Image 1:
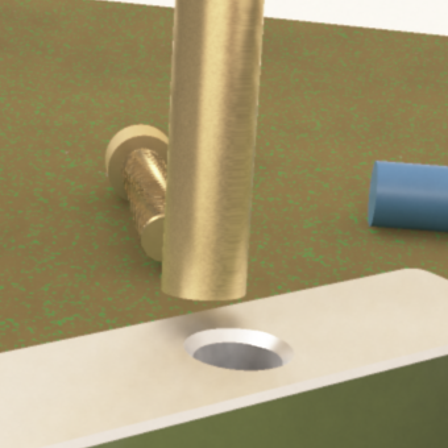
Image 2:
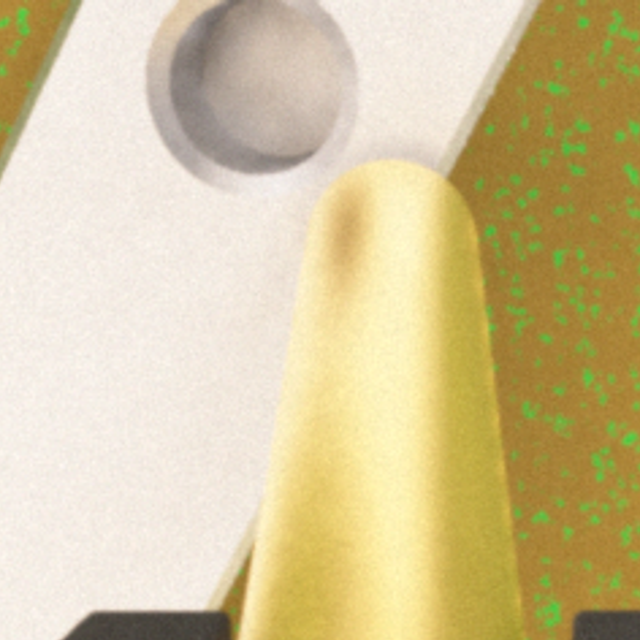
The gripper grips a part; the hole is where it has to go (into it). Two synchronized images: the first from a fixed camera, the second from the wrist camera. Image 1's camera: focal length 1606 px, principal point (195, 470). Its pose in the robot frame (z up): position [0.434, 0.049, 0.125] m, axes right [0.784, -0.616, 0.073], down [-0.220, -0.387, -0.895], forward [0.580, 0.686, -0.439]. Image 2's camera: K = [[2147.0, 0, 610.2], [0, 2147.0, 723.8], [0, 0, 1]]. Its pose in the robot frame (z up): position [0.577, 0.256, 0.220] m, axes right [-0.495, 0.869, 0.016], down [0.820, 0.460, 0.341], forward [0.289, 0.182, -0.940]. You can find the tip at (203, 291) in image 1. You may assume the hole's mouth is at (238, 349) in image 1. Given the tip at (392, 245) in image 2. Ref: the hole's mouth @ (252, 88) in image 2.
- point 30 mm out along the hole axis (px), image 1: (254, 174)
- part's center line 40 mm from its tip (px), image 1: (216, 57)
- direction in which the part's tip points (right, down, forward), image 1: [-0.05, 0.95, 0.31]
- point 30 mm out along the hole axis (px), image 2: (195, 113)
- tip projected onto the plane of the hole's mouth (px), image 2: (395, 240)
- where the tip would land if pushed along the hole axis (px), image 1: (201, 311)
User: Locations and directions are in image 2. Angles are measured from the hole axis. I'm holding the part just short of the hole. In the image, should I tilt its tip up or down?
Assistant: Down
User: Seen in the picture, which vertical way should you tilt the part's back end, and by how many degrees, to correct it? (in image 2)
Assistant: Up, 6.8°
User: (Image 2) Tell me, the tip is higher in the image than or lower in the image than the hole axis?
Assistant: lower
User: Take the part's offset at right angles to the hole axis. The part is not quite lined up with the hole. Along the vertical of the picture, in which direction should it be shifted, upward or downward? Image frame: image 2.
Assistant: Upward
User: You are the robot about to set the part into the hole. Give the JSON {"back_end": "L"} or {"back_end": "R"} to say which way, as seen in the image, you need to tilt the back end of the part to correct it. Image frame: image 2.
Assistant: {"back_end": "L"}
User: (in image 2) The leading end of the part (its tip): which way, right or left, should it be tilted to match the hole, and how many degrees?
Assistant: Right, 4.0°
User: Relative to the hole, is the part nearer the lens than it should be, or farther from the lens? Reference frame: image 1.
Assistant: Farther
